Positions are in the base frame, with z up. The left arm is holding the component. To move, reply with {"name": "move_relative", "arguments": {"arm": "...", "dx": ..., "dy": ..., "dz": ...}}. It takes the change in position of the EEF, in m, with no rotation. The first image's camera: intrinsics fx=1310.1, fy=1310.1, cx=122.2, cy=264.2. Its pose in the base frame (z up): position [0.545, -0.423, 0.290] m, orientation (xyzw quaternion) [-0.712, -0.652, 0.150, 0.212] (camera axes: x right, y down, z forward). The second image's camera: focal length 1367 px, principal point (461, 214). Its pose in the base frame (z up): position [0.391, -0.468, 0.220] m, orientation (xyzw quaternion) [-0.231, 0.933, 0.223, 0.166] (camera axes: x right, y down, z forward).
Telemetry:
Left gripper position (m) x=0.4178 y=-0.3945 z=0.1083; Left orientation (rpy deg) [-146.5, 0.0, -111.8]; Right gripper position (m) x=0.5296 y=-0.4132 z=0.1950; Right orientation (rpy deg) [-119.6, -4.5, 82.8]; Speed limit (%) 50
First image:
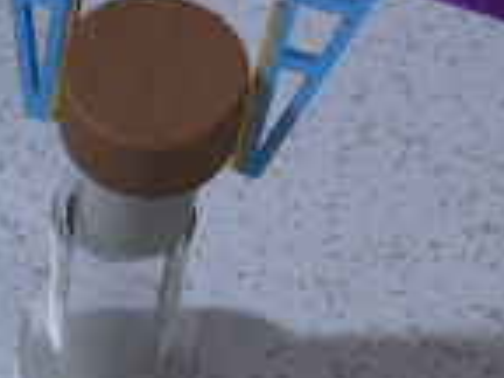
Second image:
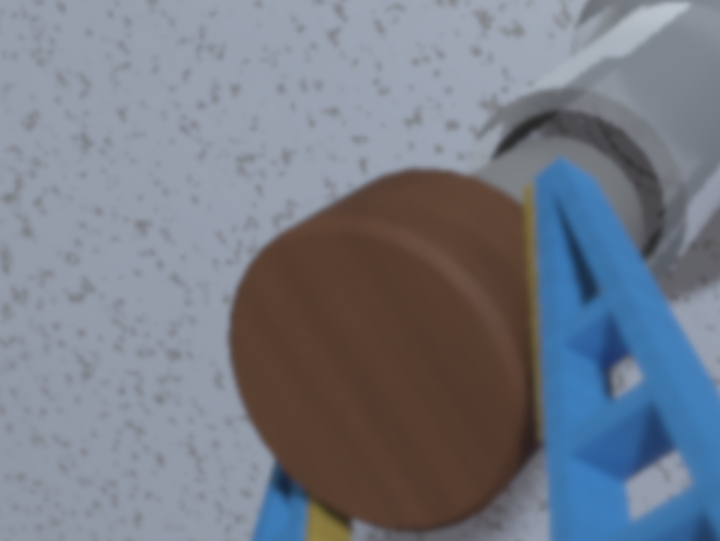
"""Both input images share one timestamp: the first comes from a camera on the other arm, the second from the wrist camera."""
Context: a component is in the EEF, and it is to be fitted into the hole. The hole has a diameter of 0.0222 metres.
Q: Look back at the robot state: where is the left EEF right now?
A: x=0.4178 y=-0.3945 z=0.1083

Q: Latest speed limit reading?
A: 50%

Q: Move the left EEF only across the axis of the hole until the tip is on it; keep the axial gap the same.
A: {"name": "move_relative", "arguments": {"arm": "left", "dx": 0.0000, "dy": -0.0025, "dz": 0.0000}}

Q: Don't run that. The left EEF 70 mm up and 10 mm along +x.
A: {"name": "move_relative", "arguments": {"arm": "left", "dx": 0.0100, "dy": 0.0000, "dz": 0.0700}}
